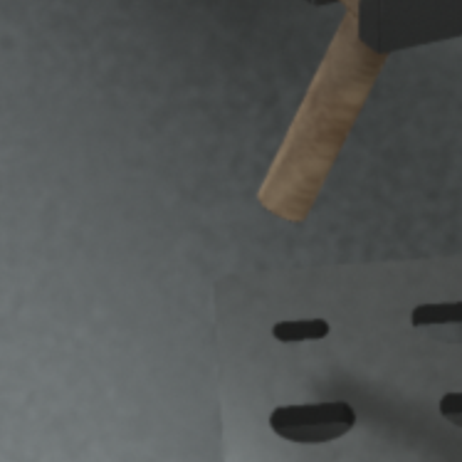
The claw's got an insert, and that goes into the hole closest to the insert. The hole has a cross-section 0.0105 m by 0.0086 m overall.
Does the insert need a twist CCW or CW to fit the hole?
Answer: It needs a 23° twist CW.
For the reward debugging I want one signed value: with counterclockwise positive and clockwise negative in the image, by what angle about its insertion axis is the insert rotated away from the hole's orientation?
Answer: 23°
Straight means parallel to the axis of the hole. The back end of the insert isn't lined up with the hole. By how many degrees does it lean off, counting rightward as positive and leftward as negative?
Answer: +28°
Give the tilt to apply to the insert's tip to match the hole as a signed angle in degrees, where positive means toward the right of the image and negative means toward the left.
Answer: +28°
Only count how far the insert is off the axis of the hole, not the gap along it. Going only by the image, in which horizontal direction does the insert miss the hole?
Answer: Leftward
